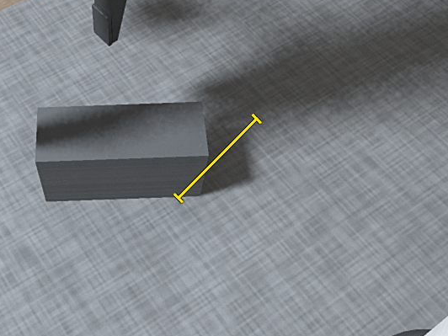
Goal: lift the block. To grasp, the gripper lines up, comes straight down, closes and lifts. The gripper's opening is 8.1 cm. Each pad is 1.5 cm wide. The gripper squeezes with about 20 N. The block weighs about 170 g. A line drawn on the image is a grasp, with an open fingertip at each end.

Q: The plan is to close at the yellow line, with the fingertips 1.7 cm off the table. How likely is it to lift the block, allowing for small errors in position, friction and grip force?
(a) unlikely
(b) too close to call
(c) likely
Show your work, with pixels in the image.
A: Open fingertips: (178, 198) and (256, 118)
Way in: clear.
The fingers overlap it by 3.2 cm from their tips.
They only catch its edge, so the first finger pushes it aside.
Answer: a
